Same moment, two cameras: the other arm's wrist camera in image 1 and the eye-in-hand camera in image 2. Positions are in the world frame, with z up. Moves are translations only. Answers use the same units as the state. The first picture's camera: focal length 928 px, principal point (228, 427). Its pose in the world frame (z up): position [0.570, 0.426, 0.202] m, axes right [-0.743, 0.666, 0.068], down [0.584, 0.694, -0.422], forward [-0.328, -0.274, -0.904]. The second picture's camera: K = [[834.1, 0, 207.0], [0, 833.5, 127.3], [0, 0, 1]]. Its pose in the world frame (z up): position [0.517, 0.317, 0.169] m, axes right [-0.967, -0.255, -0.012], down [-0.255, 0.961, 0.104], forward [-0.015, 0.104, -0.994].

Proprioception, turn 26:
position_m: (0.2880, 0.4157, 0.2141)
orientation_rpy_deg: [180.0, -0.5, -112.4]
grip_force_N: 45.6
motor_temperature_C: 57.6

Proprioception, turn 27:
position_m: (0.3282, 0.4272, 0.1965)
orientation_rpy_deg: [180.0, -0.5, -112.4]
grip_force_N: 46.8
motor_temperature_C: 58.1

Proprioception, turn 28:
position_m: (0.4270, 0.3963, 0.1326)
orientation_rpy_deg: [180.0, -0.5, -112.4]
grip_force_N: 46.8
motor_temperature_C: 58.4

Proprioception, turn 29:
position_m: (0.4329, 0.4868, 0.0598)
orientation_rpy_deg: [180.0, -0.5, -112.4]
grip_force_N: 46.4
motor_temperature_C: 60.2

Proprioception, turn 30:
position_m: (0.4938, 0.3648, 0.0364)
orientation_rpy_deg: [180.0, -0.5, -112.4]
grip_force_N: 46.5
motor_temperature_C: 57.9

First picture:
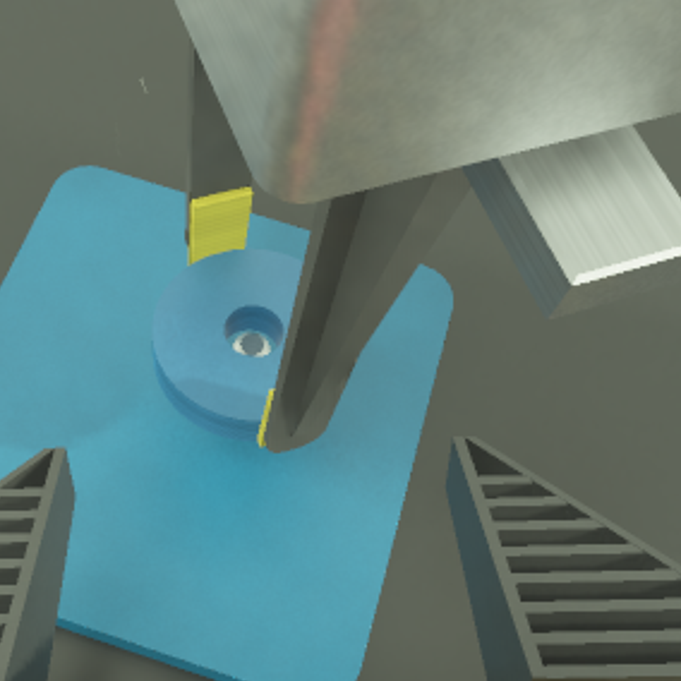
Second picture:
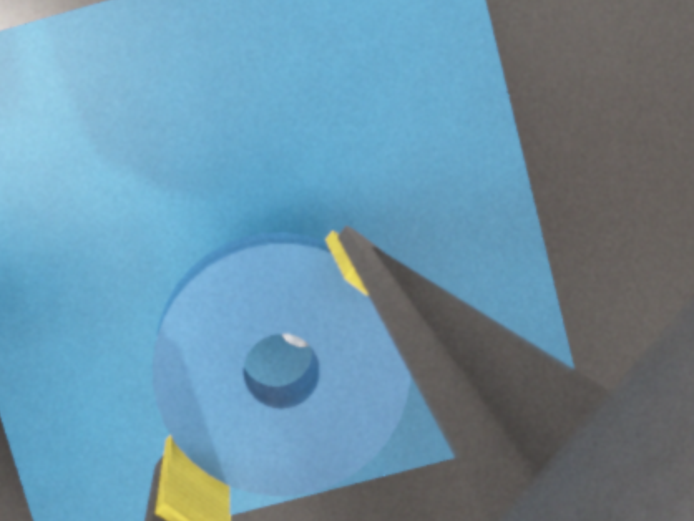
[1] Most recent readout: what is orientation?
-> [180.0, -0.5, -112.4]
